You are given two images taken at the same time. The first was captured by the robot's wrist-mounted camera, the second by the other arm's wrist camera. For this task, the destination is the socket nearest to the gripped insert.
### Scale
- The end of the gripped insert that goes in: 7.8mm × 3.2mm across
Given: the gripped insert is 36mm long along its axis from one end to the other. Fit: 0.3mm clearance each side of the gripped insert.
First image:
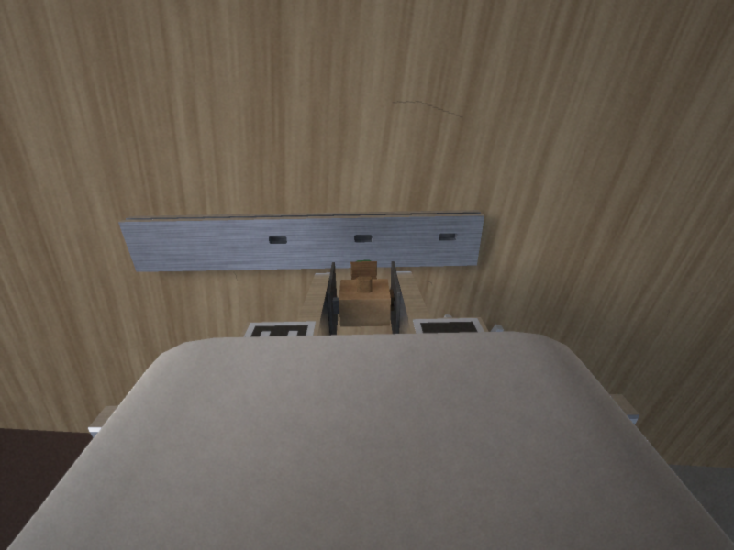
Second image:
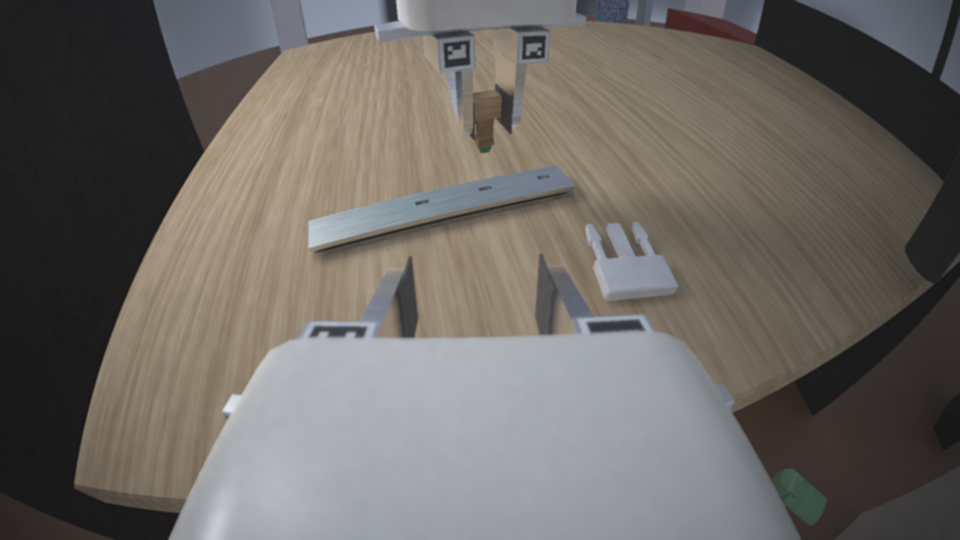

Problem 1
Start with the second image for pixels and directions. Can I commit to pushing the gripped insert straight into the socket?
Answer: Yes. It's lined up and straight, so push it straight in.
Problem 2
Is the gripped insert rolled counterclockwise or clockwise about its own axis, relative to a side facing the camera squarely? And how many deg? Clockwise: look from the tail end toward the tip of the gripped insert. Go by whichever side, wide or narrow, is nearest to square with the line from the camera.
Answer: Unclear from this view: somewhere between 7 deg clockwise and 26 deg counterclockwise. I'd look again from closer, or from another side.
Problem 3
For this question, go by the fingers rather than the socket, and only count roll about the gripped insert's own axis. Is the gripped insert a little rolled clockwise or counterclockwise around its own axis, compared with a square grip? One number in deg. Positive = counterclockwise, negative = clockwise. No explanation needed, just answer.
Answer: 0
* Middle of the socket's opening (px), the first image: (363, 238)
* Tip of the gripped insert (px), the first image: (363, 262)
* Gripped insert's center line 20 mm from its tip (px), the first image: (364, 287)
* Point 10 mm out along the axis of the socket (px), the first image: (363, 246)
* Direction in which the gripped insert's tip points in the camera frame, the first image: [-0.02, -0.46, 0.89]
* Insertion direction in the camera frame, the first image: [-0.02, -0.46, 0.89]
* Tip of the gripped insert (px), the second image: (484, 152)
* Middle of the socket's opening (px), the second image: (485, 188)
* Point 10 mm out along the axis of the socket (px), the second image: (484, 175)
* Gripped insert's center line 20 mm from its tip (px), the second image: (484, 121)
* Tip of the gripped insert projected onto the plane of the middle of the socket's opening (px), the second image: (485, 188)
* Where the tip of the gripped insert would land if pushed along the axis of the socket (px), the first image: (363, 238)
